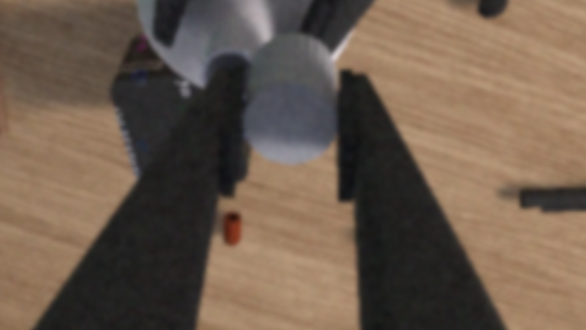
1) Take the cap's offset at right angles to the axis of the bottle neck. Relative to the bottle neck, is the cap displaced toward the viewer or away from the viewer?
Toward the viewer
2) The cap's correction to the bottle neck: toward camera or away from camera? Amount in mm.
Away from camera, 2.7 mm.
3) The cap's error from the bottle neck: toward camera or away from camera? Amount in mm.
Toward camera, 2.7 mm.
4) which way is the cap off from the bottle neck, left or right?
right
